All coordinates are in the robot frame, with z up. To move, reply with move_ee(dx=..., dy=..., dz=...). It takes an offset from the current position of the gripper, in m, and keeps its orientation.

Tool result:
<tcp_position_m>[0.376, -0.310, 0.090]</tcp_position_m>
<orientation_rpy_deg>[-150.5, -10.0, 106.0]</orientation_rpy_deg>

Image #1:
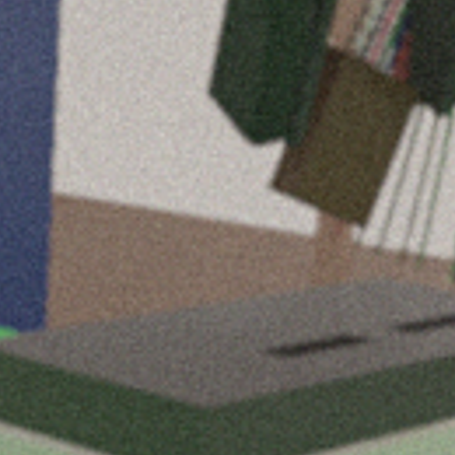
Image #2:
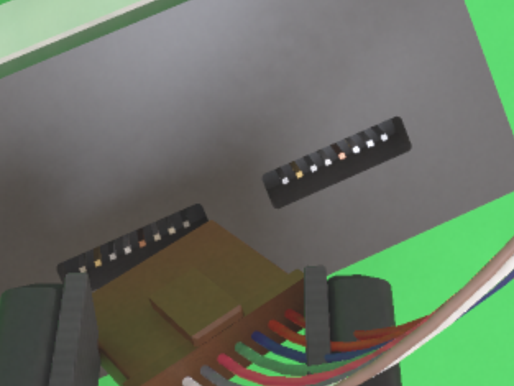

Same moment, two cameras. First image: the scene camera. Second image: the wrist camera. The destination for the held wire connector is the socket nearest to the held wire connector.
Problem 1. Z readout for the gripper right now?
0.090
